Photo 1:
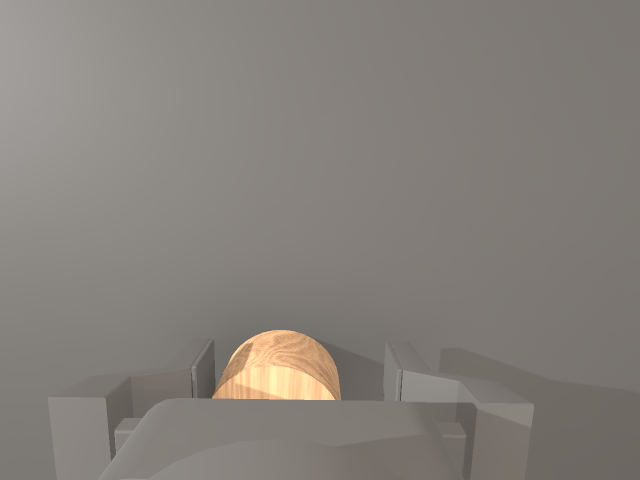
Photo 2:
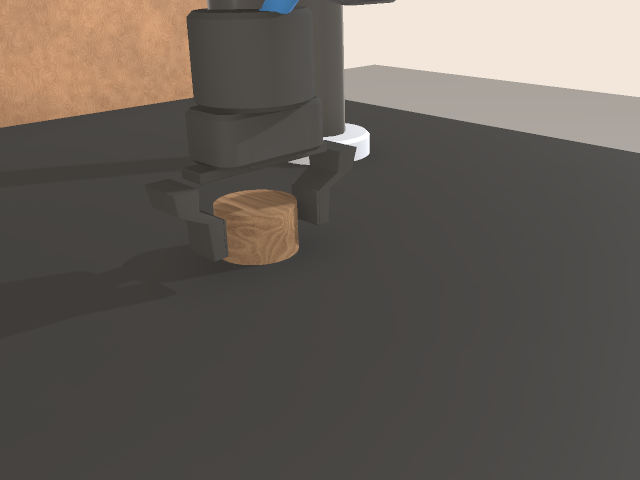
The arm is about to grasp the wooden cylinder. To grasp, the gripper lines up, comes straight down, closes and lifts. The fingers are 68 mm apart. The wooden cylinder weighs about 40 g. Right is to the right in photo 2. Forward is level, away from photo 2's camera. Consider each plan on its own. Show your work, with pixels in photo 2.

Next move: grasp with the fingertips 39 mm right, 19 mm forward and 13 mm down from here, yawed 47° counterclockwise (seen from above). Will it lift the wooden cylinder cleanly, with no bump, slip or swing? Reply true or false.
Open fingertips: (328, 263) and (327, 223)
Their height above the table: 3 mm
Way in: clear.
Between the pads: nothing. They close 7 mm to the side of it.
Answer: false

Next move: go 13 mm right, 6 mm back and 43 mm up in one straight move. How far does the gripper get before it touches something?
Path of the gripper's tip: (263, 235) to (280, 168)
Height above the table: 16 mm to 59 mm
Nothing is in the way.
Answer: All the way

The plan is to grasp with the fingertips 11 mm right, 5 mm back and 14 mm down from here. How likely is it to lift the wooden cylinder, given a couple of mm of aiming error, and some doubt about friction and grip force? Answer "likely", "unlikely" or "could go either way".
Open fingertips: (237, 276) and (323, 244)
Their height above the table: 2 mm
Way in: clear.
The fingers overlap it by 29 mm from their tips.
They only catch its edge, so the first finger pushes it aside.
Answer: unlikely

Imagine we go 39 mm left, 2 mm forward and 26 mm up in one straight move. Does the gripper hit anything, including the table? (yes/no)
Path of the gripper's tip: (263, 235) to (195, 195)
Height above the table: 16 mm to 42 mm
After 1 mm, a finger hits the wooden cylinder at (290, 194).
Answer: yes

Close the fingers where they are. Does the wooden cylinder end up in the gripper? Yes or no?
Open fingertips: (216, 251) and (304, 221)
Their height above the table: 16 mm
Way in: clear.
The fingers overlap it by 15 mm from their tips.
Width at the pads: 49 mm
Once gripped, the pads press on it about 15° from head-on.
Weight: about 40 g
Center of mass: (256, 225), 17 mm horizontally from the middle of where it's gripped
The pads can hold that.
Answer: Yes

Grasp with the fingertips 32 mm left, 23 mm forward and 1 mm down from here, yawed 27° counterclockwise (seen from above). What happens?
Open fingertips: (188, 244) and (238, 208)
Their height above the table: 15 mm
Way in: clear.
The fingers overlap it by 17 mm from their tips.
They meet a corner or a slope.
That's too steep for friction to hold.
Answer: It slips out as the fingers close.
